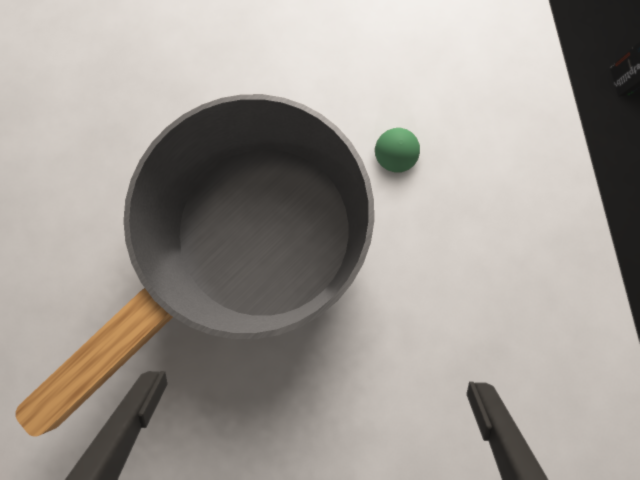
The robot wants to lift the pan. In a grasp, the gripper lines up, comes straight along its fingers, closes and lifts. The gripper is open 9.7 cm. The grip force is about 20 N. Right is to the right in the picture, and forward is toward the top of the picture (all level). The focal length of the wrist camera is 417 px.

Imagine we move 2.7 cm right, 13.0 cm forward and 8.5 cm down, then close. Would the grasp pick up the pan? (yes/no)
no

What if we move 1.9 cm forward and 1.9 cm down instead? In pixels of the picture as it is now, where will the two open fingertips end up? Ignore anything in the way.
[189, 316] and [447, 324]

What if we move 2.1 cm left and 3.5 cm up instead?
[27, 399] and [427, 413]

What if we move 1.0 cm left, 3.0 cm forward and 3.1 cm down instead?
[175, 290] and [412, 297]
